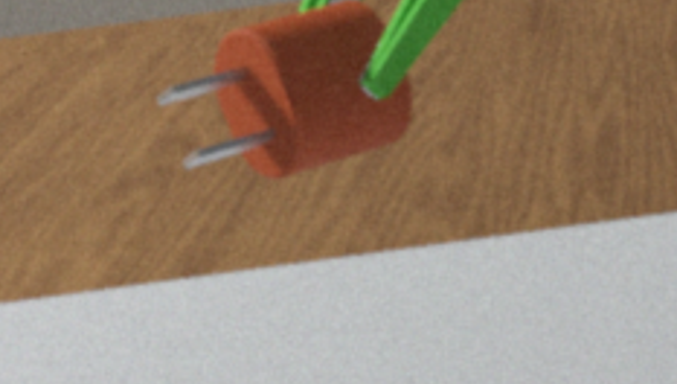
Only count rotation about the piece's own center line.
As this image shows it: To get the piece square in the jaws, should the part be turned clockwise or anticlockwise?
Clockwise
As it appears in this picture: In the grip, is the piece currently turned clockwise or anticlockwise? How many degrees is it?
Anticlockwise, 16°
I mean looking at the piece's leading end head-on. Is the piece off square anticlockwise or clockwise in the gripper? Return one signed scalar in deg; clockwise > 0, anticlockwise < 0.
-16
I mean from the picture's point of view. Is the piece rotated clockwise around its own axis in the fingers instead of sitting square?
No
